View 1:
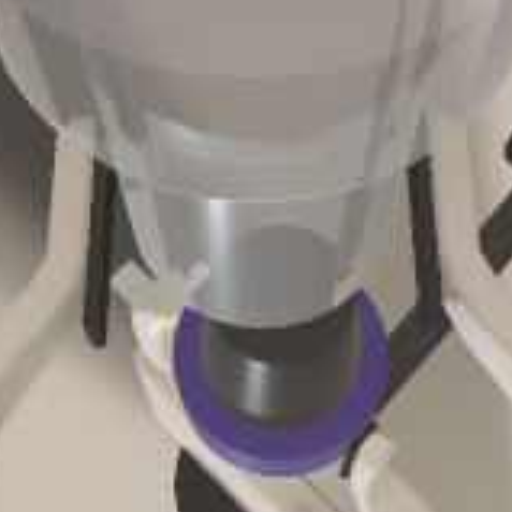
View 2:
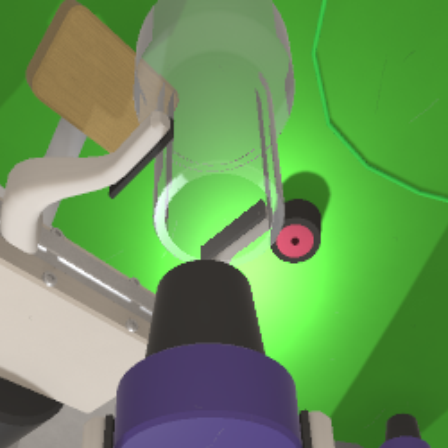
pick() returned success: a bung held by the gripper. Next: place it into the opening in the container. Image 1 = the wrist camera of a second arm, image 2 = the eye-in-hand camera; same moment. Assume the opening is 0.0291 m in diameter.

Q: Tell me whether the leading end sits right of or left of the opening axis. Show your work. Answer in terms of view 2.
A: Leading end at [203, 295], opening at [218, 220]
Gap along the axis ≈ 26.2 mm
Pushed straight in, it lands at [202, 221]
Its miss has a component of 16.4 px left
Scale that way ≈ 3.7 px/mm
Offset = 16.4 / 3.7 = 4.4 mm
Answer: left
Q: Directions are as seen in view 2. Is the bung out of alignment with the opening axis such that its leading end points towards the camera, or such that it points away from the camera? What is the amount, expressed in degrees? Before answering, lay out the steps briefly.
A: Leading end at [203, 295]
30 mm back along its center line: [206, 396]
If it were straight, that would be at [206, 396]
The difference has a component of 0.0 px away from the camera
At about 2.42 px/mm, that's 0.0 / 2.42 = 0.0 mm
Its rear end leans asin(0.0 / 30) = 0° that way
Answer: 0°
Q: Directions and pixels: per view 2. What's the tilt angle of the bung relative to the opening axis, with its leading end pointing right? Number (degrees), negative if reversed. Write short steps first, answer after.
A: Leading end at [203, 295]
30 mm back along its center line: [206, 396]
If it were straight, that would be at [206, 396]
The difference has a component of 0.0 px left
At about 4.43 px/mm, that's 0.0 / 4.43 = 0.0 mm
Its rear end leans asin(0.0 / 30) = 0° that way
Answer: 0
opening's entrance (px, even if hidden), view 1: [261, 205]
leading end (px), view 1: [282, 293]
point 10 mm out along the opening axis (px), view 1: [261, 234]
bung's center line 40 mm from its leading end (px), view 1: [279, 365]
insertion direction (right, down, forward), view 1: [-0.03, -0.44, -0.90]
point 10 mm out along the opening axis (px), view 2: [219, 247]
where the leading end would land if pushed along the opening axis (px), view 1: [284, 225]
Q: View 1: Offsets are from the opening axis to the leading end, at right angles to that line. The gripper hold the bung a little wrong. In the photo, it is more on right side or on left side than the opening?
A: Right side
